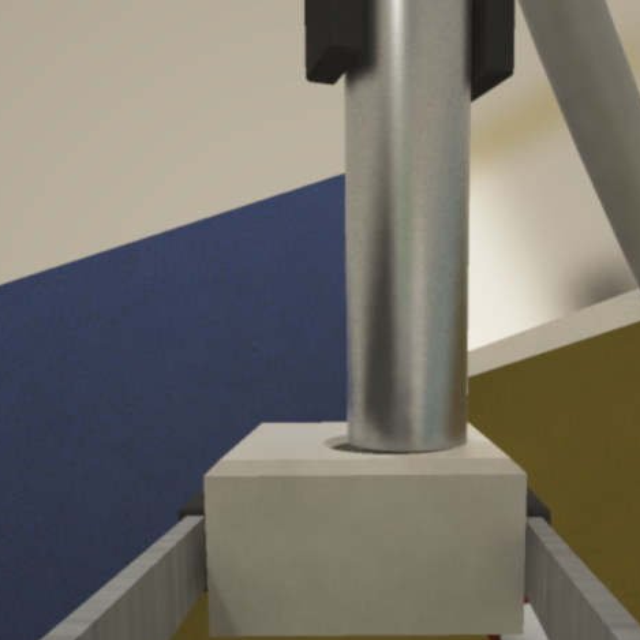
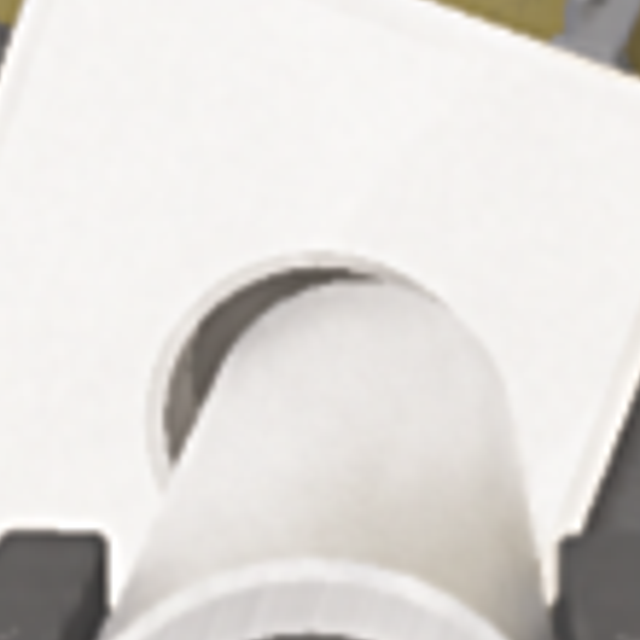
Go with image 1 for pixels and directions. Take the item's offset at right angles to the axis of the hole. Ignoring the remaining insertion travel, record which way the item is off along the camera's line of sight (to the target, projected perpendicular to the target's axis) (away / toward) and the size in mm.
Away, 0.6 mm

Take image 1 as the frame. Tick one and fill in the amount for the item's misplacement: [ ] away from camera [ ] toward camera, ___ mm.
Away from camera, 0.6 mm

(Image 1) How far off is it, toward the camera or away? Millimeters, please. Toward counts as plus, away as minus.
-0.6 mm

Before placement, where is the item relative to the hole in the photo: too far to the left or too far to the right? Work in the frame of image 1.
It's too far to the right.

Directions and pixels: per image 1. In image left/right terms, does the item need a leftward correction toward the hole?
Yes

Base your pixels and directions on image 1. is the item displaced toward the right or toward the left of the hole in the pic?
toward the right
